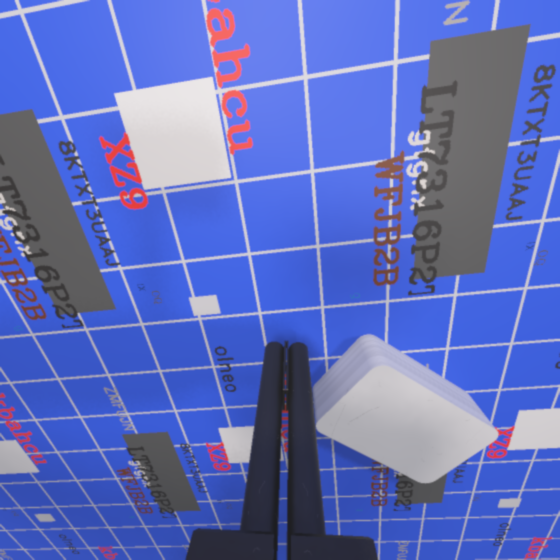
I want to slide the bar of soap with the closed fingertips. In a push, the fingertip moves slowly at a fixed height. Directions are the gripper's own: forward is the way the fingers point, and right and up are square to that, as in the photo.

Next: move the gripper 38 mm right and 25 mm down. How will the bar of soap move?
It slides along with almost no turn.
